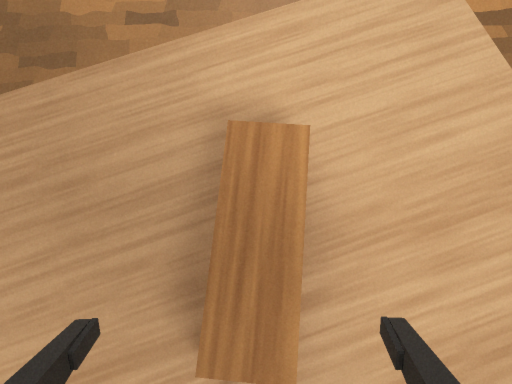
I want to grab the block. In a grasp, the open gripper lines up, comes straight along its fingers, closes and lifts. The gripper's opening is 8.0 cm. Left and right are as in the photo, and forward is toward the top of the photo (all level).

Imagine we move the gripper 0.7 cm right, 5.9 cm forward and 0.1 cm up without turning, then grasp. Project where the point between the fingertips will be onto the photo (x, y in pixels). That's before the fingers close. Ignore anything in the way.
(262, 137)

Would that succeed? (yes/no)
no

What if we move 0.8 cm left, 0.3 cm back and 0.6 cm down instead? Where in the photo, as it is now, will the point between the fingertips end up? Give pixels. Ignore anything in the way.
(213, 336)

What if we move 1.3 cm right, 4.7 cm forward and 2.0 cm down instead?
(278, 191)

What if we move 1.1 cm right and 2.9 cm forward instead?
(275, 225)

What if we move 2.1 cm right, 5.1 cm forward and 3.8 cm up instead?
(316, 94)

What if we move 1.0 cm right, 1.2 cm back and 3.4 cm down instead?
(273, 360)

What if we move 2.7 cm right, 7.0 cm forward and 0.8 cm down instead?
(316, 118)
